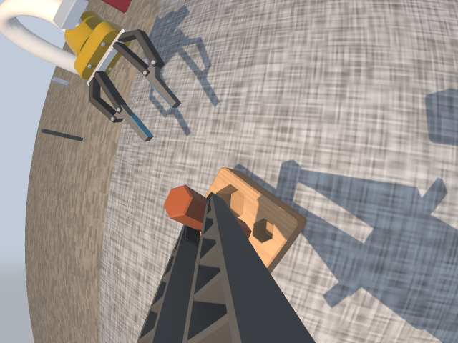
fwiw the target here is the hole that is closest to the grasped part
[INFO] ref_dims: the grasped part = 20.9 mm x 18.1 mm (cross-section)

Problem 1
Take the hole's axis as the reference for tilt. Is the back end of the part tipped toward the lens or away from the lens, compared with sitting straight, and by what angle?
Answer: Toward the lens, 8°

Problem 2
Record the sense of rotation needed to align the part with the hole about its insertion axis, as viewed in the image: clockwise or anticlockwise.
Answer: anticlockwise

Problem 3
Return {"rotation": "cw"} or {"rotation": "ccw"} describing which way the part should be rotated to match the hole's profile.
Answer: {"rotation": "ccw"}

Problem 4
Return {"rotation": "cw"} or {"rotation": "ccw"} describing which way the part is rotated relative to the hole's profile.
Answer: {"rotation": "cw"}

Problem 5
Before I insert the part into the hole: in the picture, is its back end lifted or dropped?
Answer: Lifted
